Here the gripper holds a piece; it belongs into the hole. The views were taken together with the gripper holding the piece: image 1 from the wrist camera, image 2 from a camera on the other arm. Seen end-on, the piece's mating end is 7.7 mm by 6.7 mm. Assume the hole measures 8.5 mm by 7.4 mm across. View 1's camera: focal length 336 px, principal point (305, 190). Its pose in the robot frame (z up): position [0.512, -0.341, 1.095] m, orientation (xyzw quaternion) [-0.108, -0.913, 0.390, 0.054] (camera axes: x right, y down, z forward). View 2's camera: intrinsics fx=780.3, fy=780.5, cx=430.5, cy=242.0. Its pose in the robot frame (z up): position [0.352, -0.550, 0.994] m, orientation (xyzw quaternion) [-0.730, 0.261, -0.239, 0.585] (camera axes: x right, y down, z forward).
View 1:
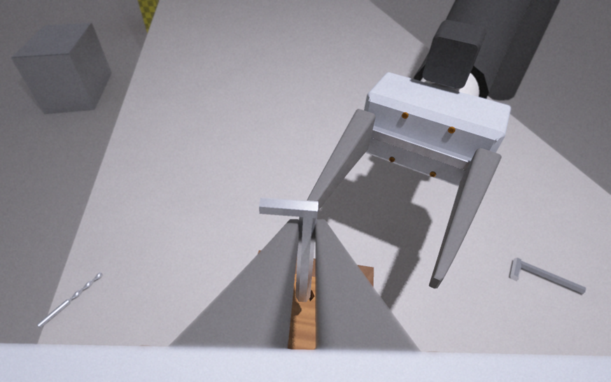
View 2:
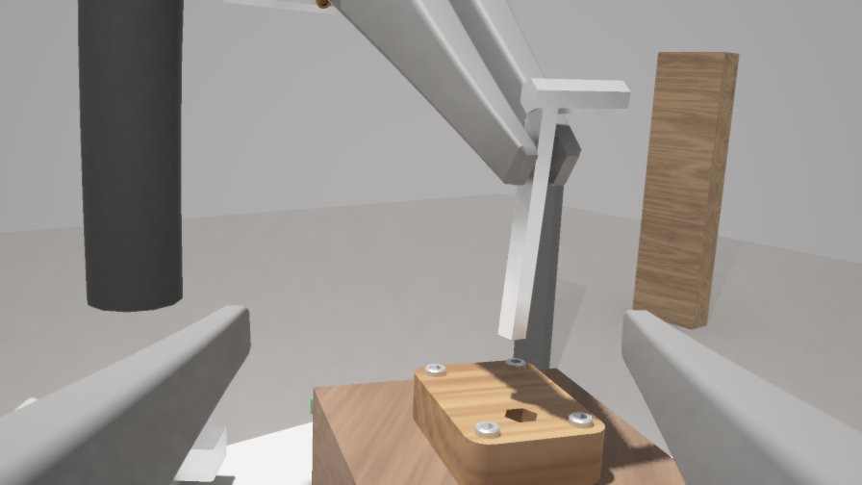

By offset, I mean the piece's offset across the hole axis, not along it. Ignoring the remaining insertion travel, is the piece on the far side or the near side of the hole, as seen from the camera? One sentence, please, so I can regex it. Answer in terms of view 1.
It is on the near side.
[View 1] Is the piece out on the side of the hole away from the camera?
No
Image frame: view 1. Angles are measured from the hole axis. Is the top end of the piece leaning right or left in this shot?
Right.
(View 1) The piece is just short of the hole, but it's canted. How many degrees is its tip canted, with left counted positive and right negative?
+1.5°
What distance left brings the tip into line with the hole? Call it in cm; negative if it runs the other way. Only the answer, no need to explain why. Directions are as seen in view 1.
-0.26
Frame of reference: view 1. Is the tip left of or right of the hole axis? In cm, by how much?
0.26 cm left
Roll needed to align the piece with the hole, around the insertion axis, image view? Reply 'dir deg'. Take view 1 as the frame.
cw 5.7
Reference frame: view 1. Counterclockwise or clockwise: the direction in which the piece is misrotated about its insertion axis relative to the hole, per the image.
counterclockwise
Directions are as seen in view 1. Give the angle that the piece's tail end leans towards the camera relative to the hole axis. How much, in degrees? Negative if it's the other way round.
-8.7
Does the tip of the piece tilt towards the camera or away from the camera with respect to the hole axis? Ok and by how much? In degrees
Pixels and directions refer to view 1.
8.7° towards
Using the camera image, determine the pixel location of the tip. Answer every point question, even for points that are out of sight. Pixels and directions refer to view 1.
(302, 297)
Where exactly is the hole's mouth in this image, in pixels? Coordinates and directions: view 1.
(307, 295)
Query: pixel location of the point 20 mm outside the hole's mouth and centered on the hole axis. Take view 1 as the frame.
(308, 276)
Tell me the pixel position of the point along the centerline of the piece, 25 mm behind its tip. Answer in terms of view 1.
(304, 263)
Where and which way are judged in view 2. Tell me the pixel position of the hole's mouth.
(521, 415)
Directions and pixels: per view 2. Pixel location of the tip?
(511, 334)
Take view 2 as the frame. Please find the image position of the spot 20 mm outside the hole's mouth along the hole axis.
(526, 334)
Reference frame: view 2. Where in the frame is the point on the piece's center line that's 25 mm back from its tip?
(524, 239)
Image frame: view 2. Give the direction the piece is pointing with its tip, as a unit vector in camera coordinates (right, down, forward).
[-0.09, 0.94, 0.34]
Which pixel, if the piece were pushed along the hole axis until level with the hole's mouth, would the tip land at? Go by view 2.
(507, 397)
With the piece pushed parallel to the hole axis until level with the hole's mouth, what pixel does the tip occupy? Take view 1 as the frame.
(302, 312)
